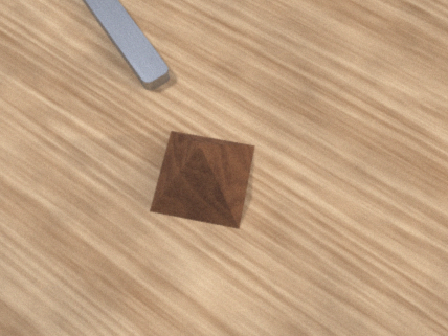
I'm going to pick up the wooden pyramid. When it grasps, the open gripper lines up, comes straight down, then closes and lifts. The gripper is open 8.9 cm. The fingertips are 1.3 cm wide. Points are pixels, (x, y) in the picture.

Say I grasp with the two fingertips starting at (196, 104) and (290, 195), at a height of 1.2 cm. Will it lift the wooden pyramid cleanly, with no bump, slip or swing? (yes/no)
no
